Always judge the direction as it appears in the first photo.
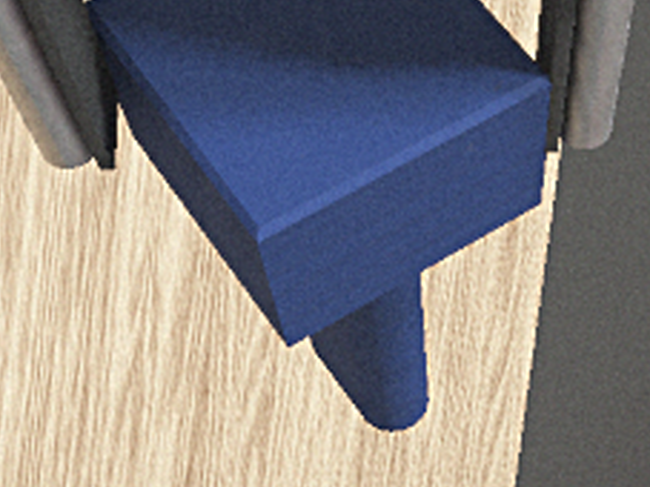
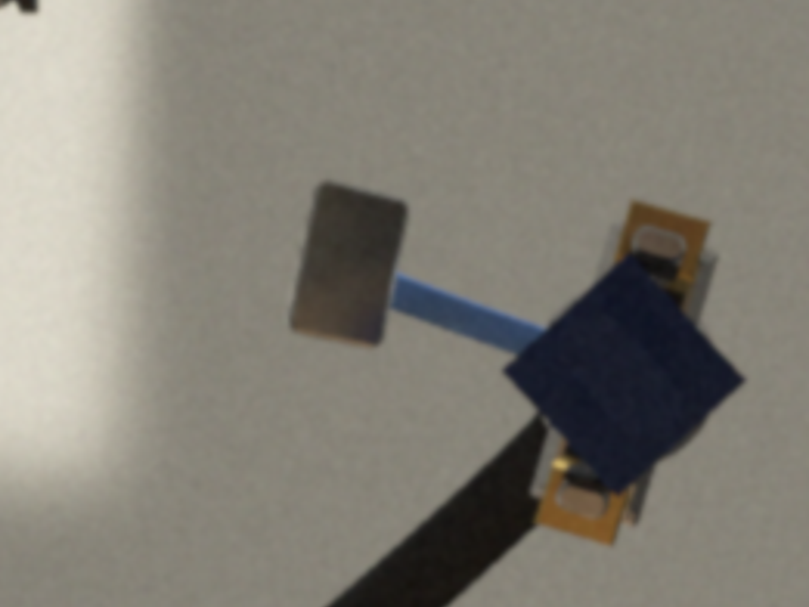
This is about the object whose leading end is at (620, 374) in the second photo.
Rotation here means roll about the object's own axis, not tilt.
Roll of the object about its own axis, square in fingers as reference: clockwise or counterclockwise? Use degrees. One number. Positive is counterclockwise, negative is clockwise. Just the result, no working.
31
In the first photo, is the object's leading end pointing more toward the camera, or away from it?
Away
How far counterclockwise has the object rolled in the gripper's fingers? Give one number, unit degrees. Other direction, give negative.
31
